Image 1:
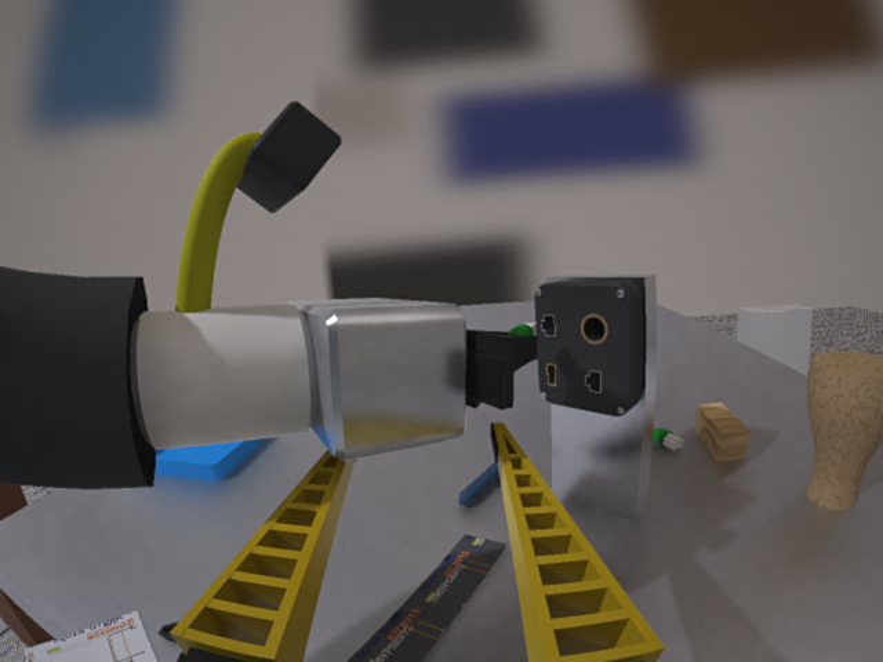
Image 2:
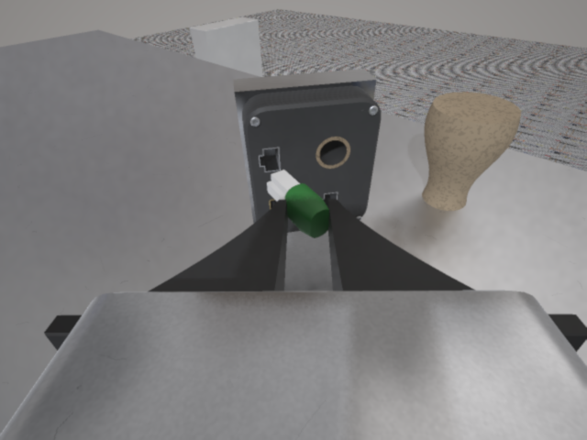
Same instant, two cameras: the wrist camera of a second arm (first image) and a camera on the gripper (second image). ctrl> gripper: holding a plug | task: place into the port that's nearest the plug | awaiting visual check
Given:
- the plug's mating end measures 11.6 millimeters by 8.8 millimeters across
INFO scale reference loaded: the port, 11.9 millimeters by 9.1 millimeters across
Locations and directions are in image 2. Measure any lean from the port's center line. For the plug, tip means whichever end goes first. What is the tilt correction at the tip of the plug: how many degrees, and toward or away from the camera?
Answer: 4° away from the camera

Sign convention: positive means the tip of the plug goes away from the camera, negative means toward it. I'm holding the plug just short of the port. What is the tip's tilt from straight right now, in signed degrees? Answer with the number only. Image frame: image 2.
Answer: -4

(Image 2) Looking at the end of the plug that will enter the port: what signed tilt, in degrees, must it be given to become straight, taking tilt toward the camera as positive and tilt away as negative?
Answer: -4°

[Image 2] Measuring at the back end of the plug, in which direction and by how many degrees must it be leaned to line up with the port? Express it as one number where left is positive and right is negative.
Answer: +22°

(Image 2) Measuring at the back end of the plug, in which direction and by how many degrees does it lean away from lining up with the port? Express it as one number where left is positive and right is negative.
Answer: -22°

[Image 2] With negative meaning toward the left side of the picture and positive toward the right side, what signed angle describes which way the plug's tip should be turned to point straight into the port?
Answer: +22°
